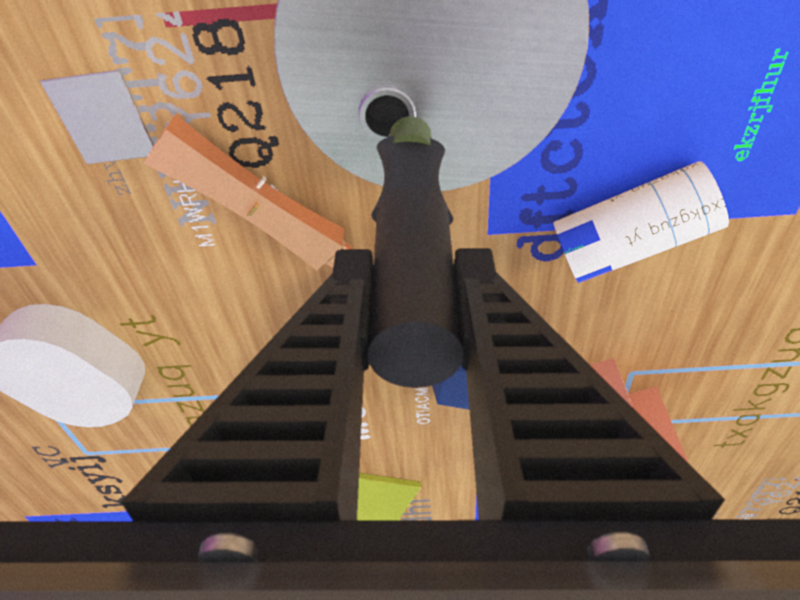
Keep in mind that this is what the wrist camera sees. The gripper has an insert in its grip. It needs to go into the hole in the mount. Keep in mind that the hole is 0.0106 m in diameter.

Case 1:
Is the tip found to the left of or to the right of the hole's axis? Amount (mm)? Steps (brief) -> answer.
Tip at (410, 135), hole at (387, 116)
Gap along the axis ≈ 5.2 mm
Pushed straight in, it lands at (410, 125)
Its miss has a component of 22.6 px right
Scale that way ≈ 4.05 px/mm
Offset = 22.6 / 4.05 = 5.6 mm
Answer: Right, 5.6 mm
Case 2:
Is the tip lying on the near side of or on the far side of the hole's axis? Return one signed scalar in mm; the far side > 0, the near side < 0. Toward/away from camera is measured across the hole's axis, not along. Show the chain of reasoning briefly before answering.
Tip at (410, 135), hole at (387, 116)
Gap along the axis ≈ 5.2 mm
Pushed straight in, it lands at (410, 125)
Its miss has a component of 9.8 px to the far side
Scale that way ≈ 3.79 px/mm
Offset = 9.8 / 3.79 = 2.6 mm
Answer: 2.6
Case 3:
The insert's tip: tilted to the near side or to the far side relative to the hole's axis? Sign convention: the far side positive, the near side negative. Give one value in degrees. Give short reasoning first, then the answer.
If it were straight, the insert would be seen about 28° from end-on
It's seen about 25° from end-on
Its rear end leans 28 - 25 = 3° to the near side, so its tip points to the far side
Answer: 3
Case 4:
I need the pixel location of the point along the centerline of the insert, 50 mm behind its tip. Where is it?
(413, 261)
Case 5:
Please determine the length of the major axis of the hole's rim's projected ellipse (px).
43 px
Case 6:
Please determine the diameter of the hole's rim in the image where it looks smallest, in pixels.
40 px
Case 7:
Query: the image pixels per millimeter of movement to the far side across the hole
3.8
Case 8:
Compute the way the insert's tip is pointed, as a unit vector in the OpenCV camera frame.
[0.00, -0.66, 0.75]
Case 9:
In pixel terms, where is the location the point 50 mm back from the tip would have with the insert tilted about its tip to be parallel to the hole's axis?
(419, 272)
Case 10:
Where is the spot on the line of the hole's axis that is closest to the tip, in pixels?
(387, 126)
